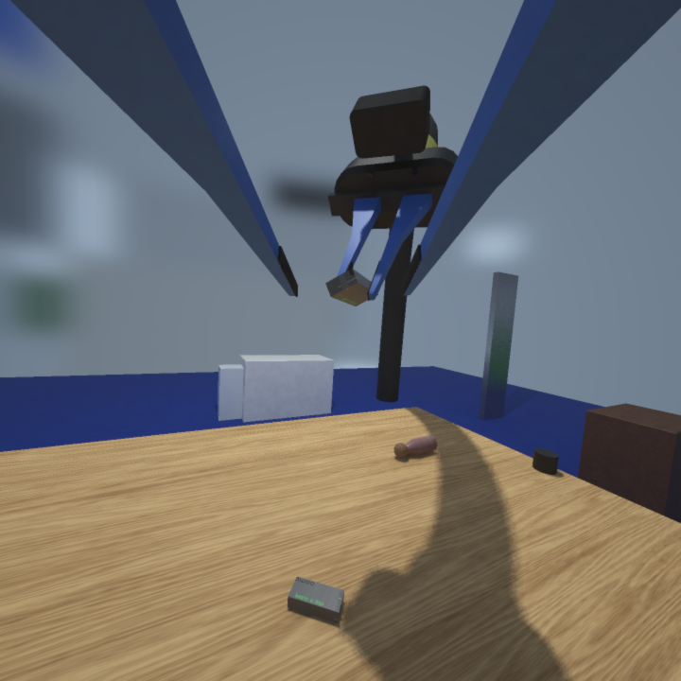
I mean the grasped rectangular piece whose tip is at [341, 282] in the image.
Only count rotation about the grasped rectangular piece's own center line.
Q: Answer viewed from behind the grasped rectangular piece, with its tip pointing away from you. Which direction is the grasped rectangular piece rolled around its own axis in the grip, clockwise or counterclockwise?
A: clockwise

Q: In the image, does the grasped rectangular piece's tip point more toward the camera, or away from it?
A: toward

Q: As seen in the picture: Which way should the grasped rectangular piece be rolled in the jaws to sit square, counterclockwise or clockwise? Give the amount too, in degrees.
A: 29° clockwise

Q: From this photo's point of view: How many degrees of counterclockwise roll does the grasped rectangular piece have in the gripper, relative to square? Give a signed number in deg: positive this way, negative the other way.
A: 29

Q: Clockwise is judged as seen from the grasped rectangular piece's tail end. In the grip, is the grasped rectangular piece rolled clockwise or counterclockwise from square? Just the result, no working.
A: clockwise
